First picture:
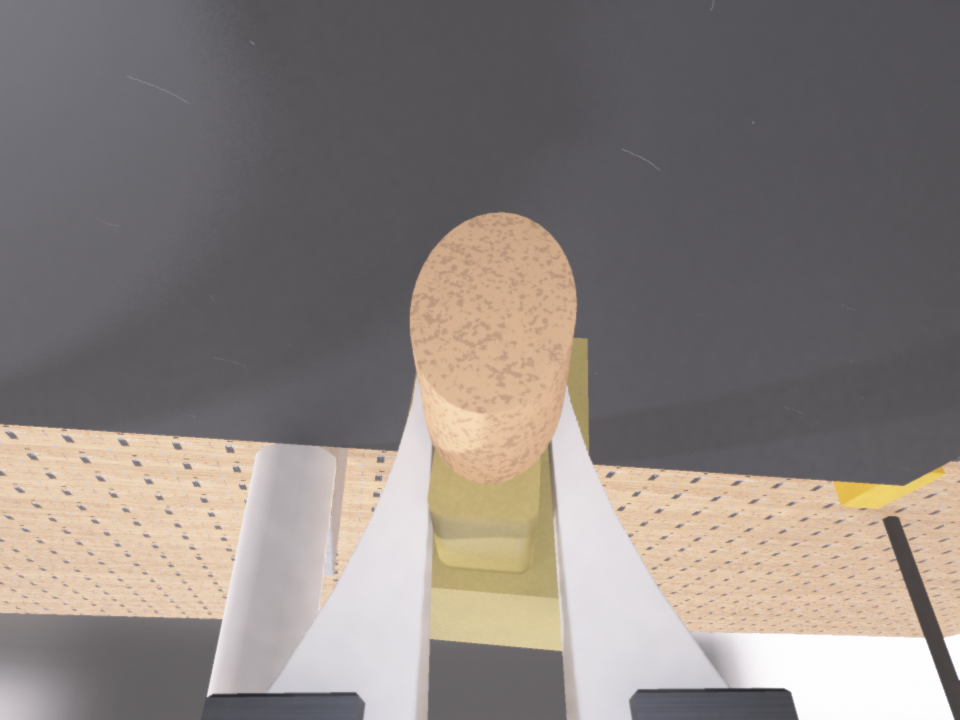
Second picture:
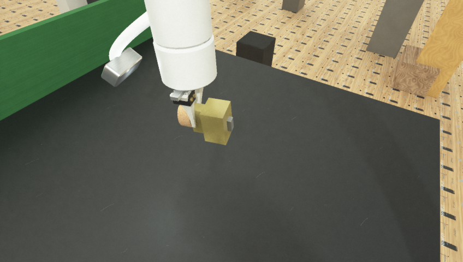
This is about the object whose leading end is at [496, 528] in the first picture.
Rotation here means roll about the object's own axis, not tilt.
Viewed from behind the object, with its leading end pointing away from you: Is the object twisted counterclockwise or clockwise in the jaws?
clockwise
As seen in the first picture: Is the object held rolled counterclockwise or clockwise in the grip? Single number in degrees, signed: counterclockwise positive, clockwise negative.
-6
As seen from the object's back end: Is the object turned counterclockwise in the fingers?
no
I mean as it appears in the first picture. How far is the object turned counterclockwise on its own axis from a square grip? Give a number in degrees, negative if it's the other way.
-6
